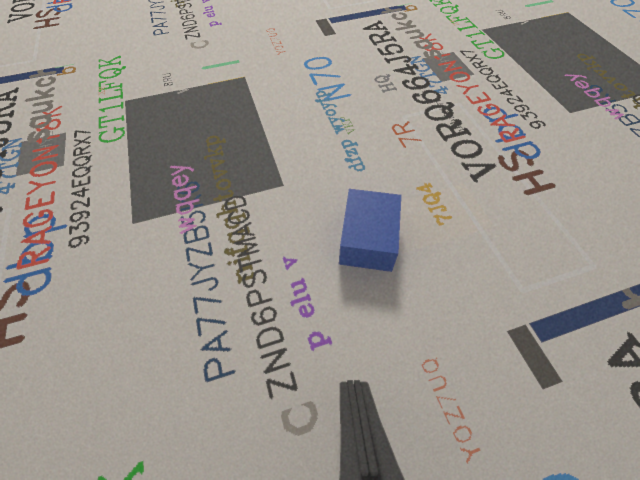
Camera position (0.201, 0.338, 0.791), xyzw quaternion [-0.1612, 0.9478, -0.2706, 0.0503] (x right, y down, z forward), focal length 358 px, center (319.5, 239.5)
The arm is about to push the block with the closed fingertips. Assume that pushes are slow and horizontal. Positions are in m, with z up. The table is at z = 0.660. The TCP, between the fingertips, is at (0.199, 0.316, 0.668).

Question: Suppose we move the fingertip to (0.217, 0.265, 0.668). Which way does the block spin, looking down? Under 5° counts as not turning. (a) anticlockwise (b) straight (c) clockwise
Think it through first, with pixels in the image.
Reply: The push goes from (353, 390) to (345, 245).
In the image, it goes mostly up.
The center of mass is at (370, 229).
The push's line passes left of the center of mass.
Pushing up, left of the center of mass, turns it clockwise.
Answer: c
